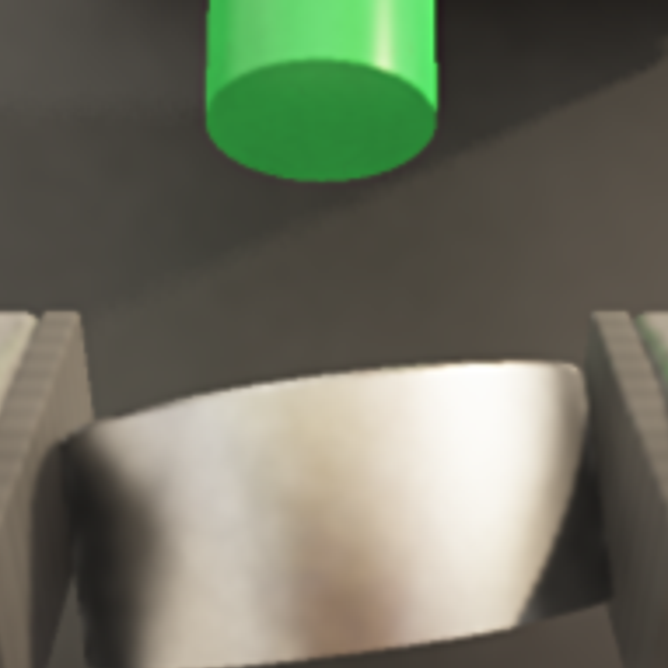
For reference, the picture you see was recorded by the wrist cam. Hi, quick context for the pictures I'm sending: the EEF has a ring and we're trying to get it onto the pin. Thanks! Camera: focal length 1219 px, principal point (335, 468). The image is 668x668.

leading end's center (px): (321, 409)
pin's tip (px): (321, 125)
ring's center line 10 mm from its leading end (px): (345, 592)
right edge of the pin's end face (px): (435, 125)
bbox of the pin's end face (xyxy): [205, 58, 435, 180]
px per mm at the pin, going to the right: 17.4
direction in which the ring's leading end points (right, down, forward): [-0.13, -0.99, 0.05]
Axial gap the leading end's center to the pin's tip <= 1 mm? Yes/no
no
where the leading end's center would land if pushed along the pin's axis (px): (321, 131)
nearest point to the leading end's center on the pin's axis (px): (320, 405)
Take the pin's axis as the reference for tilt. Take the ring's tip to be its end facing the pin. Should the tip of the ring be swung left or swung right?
It should be swung right.
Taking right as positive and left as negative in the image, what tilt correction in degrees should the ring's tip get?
8°
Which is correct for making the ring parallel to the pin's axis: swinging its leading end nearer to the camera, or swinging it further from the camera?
further
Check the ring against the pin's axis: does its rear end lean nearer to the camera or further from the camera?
further
